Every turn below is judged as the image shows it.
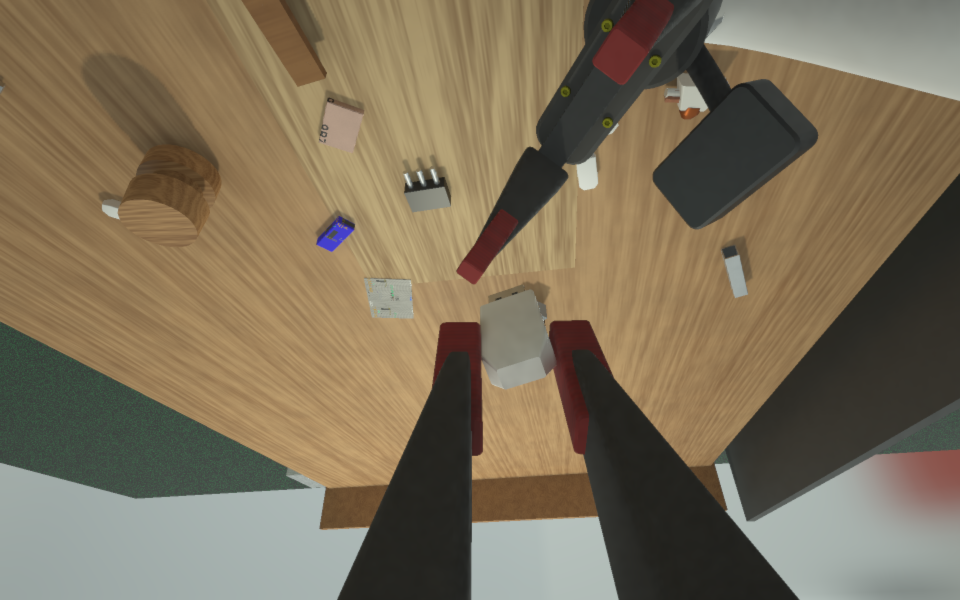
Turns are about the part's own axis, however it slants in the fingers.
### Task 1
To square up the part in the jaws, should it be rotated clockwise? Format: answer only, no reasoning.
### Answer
Yes
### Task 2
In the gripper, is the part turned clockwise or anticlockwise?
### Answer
Anticlockwise
